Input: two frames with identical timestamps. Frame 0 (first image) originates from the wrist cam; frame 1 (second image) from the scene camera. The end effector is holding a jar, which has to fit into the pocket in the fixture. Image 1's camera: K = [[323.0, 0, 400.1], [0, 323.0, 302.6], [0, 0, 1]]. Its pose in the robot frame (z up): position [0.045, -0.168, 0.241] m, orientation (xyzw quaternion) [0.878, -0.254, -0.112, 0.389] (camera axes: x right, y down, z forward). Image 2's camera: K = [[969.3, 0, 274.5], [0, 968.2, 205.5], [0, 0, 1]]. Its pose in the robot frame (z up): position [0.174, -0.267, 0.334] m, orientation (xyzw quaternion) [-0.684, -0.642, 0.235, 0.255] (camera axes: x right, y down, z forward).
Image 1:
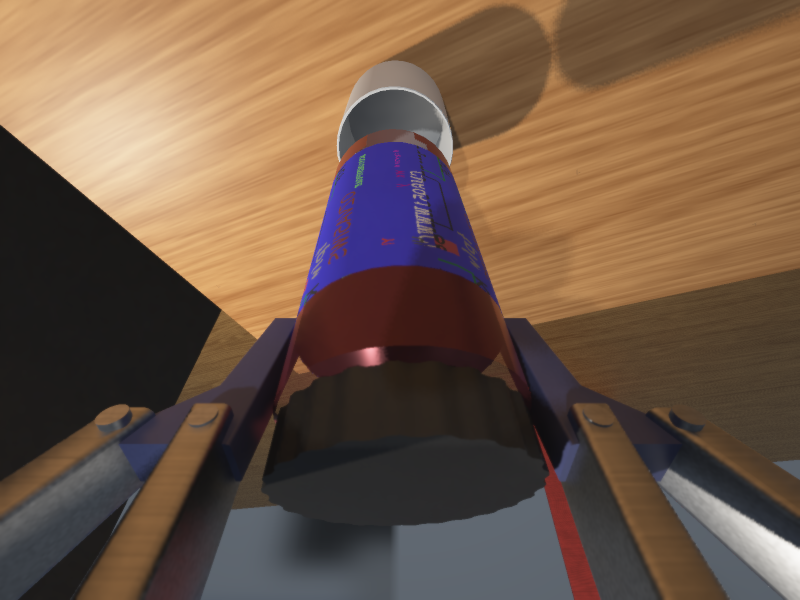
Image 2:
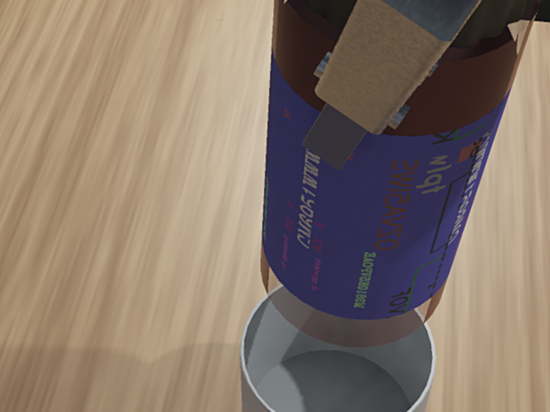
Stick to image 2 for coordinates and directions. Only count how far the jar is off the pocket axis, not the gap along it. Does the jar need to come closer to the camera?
No.

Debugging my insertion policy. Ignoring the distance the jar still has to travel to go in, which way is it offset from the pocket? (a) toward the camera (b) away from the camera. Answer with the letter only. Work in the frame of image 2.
a

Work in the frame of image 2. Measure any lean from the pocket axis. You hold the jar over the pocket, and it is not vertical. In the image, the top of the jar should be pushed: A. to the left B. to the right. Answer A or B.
A

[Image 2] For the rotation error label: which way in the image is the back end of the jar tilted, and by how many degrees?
Right, 2°

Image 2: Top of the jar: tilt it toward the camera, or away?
Away

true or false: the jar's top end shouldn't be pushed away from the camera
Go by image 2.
false
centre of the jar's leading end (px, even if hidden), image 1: [393, 191]
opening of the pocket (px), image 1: [395, 154]
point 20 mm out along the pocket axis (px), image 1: [394, 170]
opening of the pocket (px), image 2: [337, 348]
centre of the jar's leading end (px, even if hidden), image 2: [352, 269]
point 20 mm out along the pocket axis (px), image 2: [341, 315]
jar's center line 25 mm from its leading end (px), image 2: [361, 220]
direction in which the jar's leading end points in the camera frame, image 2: [-0.04, 0.61, 0.79]
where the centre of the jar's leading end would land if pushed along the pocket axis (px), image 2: [342, 351]
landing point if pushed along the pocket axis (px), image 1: [395, 150]

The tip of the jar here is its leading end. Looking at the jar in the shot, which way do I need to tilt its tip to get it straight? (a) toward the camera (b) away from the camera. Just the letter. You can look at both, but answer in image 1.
a

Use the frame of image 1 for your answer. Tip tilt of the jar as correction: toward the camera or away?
As correction, the tip should be tilted 3° toward the camera.
